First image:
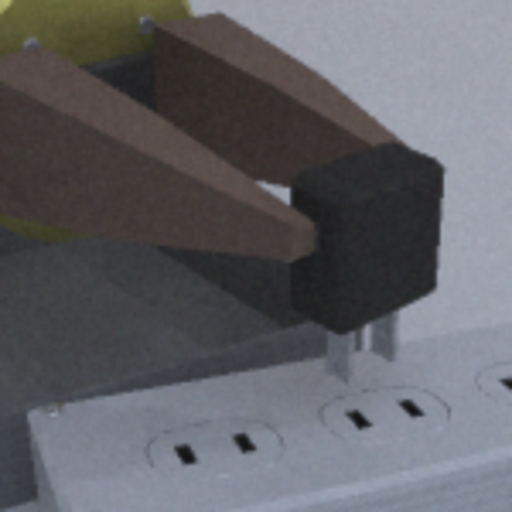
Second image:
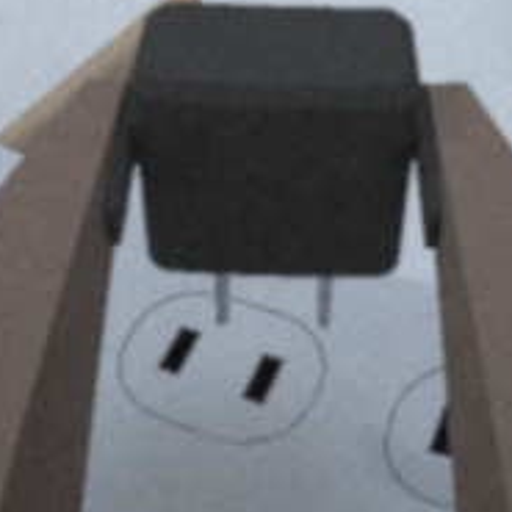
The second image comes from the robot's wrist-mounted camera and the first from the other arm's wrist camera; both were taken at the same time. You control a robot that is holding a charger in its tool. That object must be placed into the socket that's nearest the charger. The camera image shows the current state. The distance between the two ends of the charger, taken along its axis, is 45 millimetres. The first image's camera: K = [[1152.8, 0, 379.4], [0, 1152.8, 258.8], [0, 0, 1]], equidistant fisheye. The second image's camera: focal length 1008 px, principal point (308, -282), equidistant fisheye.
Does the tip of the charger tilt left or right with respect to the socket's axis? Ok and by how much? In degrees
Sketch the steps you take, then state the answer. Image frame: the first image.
Tip at (361, 367)
30 mm back along its center line: (366, 238)
If it were straight, that would be at (363, 231)
The difference has a component of 3.9 px right
At about 5.09 px/mm, that's 3.9 / 5.09 = 0.8 mm
Its upper end leans asin(0.8 / 30) = 2° that way, so its tip points left
So: 2 degrees left
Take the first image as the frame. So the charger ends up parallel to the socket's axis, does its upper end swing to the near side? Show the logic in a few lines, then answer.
Tip at (361, 367)
30 mm back along its center line: (366, 238)
If it were straight, that would be at (363, 231)
The difference has a component of 5.6 px to the near side
At about 1.76 px/mm, that's 5.6 / 1.76 = 3.2 mm
Its upper end leans asin(3.2 / 30) = 6° that way, so its tip points to the far side
So: No
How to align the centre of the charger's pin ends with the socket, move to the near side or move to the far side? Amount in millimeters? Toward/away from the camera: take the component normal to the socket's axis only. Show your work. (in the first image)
The first image: tip at (361, 367), socket at (385, 413)
The second image: tip at (273, 309), socket at (220, 364)
Let g be the gap along the axis, d the offset away from the first image's camera, and s the offset to the right in the first image
s ≈ -5.2 mm
In the first image it looks 9.6 mm out along the axis: 0.87 g + 0.49 d + 0.01 s = 9.6
In the second image it looks 8.0 mm across the axis (right is positive): -0.85 d - 0.52 s = 8.0
Solving: g = 14.6 mm, d = -6.2 mm
So: 6.2 mm to the far side
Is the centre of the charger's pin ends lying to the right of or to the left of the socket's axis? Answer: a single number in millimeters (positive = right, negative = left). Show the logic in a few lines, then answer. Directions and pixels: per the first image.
Tip at (361, 367), socket at (385, 413)
Gap along the axis ≈ 14.5 mm
Pushed straight in, it lands at (361, 427)
Its miss has a component of 24.0 px left
Scale that way ≈ 4.63 px/mm
Offset = 24.0 / 4.63 = 5.2 mm
So: -5.2
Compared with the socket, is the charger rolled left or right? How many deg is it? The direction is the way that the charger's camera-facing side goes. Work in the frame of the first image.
21 degrees right
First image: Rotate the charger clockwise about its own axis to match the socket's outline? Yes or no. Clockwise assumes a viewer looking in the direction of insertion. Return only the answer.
Yes
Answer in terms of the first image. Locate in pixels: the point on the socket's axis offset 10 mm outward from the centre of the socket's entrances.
(386, 373)
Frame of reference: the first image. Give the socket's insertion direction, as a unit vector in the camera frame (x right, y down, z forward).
[-0.02, 0.93, 0.37]
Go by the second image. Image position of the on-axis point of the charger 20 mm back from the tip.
(274, 208)
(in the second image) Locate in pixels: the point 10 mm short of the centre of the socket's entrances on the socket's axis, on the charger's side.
(213, 329)
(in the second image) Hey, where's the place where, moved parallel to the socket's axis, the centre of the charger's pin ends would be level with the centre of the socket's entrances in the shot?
(279, 361)
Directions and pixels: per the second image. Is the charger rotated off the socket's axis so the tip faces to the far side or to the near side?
Near side
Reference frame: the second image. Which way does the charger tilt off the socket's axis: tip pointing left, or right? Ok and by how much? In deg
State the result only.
4 degrees left
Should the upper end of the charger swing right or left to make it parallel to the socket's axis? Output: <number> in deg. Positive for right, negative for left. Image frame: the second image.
-4
